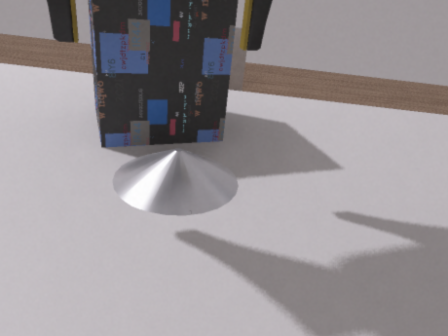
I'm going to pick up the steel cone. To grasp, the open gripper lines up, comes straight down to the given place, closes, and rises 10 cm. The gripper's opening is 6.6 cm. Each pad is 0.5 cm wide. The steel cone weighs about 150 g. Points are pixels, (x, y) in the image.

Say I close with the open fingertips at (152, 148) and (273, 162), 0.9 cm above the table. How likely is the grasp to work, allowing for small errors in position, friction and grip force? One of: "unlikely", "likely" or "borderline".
unlikely
